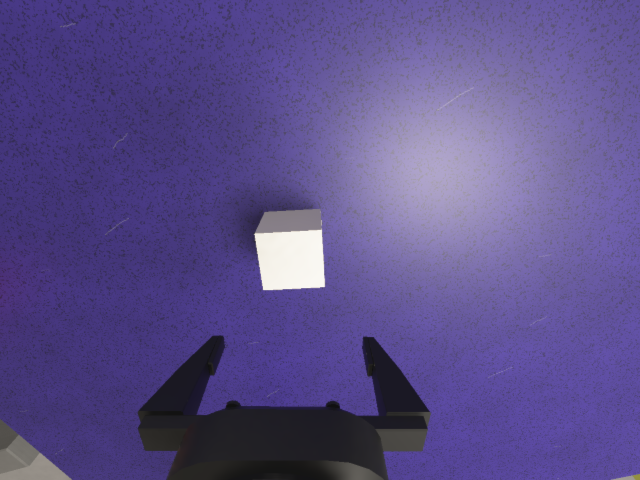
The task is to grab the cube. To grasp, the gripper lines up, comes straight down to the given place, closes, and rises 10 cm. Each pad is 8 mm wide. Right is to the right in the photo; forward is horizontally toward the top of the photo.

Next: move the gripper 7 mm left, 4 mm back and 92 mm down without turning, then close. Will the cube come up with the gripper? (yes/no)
no
